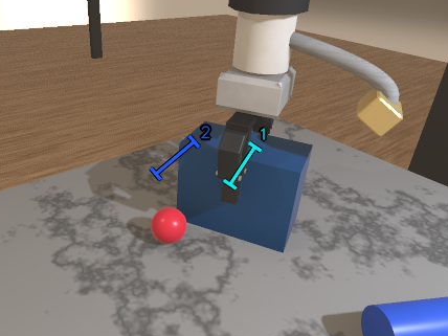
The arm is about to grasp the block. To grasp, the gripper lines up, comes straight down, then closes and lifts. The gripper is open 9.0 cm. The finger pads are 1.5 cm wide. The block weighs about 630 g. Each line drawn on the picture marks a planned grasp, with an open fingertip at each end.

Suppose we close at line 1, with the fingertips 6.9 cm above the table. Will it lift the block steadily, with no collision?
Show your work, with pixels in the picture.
Open fingertips: (230, 184) and (255, 146)
Way in: clear.
The fingers overlap it by 2.3 cm from their tips.
Width at the pads: 6.4 cm
Once gripped, the pads press on it head-on.
Weight: about 630 g
Center of mass: (241, 183), 0.1 cm horizontally from the middle of where it's gripped
The pads can hold that.
Answer: Yes
